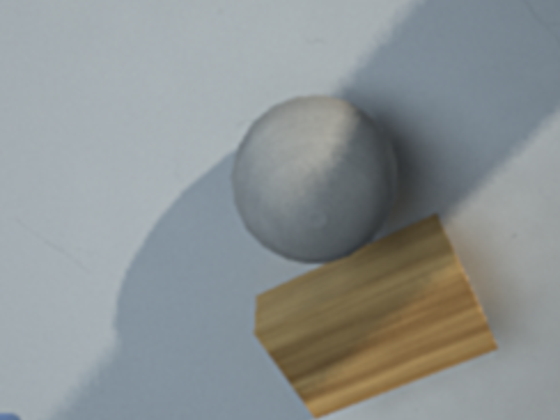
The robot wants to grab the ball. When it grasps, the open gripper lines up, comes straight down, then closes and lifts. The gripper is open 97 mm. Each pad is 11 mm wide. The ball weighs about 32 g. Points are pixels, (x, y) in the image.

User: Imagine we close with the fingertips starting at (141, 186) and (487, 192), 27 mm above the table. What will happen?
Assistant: It's held firmly, and lifts cleanly.
